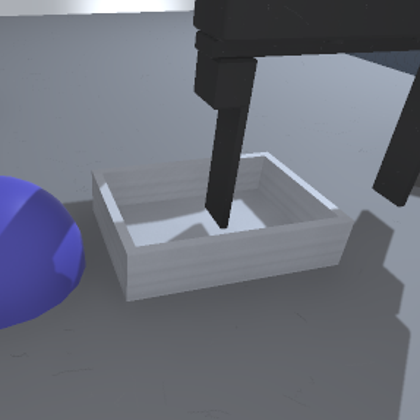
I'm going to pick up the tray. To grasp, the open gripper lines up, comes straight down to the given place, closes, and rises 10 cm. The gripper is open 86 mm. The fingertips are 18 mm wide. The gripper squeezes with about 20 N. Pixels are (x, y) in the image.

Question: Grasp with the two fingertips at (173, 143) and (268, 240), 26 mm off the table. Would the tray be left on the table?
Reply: Yes.
